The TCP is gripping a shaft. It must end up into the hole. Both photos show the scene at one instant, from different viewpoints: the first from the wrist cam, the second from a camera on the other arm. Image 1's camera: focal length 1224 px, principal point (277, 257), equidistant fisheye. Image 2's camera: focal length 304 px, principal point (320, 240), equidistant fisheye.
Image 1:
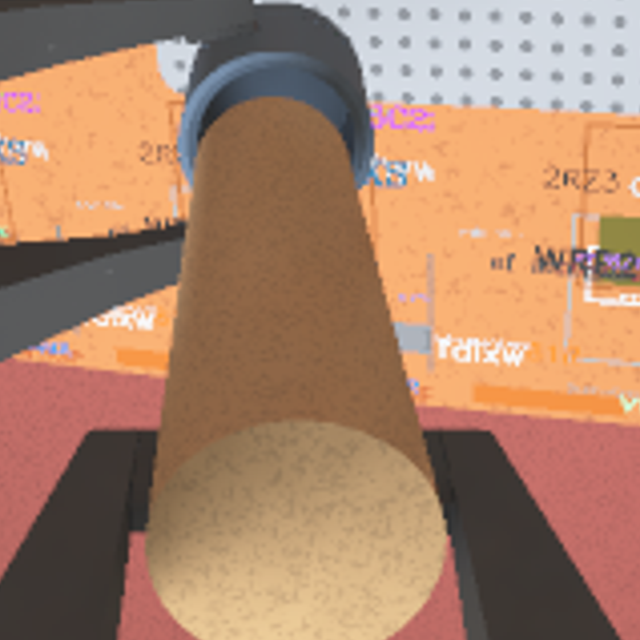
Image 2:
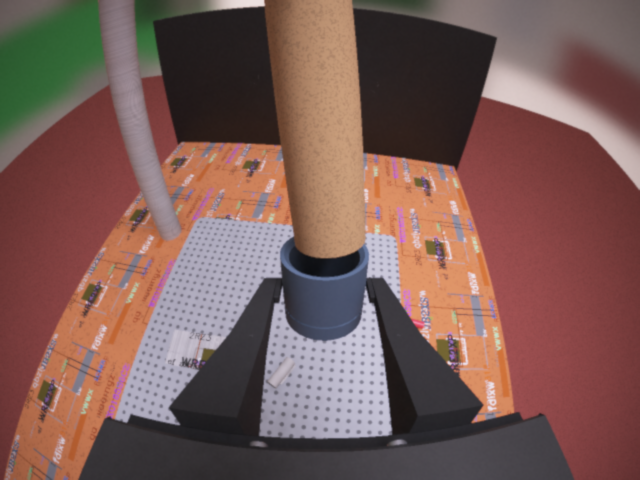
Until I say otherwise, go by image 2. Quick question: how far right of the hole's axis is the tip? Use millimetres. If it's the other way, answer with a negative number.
2.3
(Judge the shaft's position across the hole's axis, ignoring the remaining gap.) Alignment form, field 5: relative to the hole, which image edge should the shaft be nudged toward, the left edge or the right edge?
Left edge
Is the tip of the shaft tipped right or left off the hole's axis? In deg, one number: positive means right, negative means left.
5.5
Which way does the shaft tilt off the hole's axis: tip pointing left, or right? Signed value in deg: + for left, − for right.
-5.5
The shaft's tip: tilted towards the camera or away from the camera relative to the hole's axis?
towards
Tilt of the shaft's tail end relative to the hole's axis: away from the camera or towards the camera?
away
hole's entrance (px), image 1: (276, 145)
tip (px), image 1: (272, 171)
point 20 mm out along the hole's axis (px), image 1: (276, 185)
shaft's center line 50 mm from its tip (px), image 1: (278, 266)
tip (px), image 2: (330, 238)
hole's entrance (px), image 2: (324, 251)
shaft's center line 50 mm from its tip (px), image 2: (319, 119)
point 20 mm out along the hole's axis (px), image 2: (325, 211)
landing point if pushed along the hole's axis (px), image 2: (329, 253)
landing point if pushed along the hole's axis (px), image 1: (272, 156)
